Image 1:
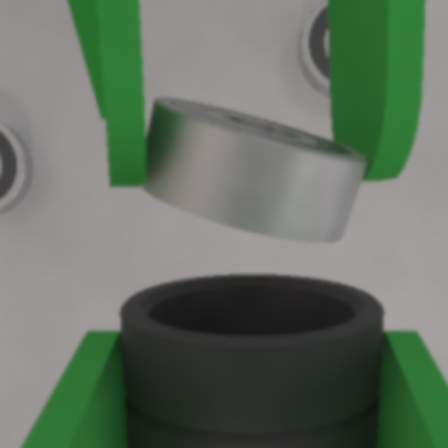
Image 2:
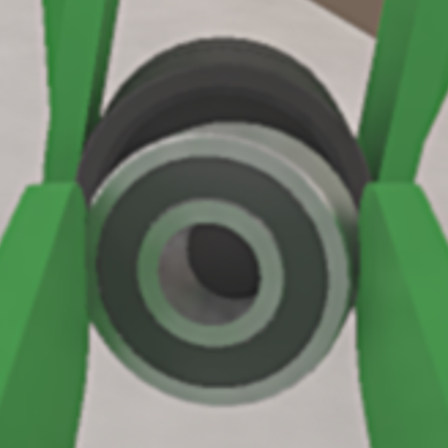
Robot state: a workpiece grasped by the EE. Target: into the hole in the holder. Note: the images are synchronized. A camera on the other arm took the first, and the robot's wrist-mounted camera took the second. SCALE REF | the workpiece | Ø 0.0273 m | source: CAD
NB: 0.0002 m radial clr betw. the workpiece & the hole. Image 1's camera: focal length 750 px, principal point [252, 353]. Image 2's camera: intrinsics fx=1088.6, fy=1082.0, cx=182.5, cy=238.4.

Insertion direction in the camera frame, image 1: [0.00, 0.95, 0.33]
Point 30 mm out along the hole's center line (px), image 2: [221, 309]
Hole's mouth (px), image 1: [252, 302]
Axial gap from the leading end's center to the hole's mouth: 13 mm
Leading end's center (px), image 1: [241, 206]
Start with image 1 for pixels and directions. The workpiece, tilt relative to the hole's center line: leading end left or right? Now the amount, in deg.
Left, 15 degrees
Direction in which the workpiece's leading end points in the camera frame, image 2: [0.28, -0.20, 0.94]
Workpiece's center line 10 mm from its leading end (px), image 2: [209, 274]
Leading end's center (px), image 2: [233, 252]
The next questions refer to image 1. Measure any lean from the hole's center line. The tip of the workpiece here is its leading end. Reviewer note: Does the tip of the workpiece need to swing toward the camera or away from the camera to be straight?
The tip needs to swing 3° toward the camera.
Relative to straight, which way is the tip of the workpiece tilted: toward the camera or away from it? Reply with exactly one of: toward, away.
away
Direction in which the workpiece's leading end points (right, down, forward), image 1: [-0.26, 0.89, 0.36]
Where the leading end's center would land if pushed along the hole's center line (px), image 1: [242, 302]
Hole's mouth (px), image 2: [221, 213]
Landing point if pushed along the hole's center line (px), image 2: [232, 216]
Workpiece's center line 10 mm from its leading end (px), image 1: [262, 128]
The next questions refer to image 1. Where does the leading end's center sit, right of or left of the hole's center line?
Left
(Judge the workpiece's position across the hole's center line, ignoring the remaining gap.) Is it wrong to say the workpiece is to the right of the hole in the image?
Yes
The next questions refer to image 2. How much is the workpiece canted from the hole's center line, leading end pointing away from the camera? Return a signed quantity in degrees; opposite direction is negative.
6
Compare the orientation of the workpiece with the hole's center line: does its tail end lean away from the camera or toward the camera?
Toward
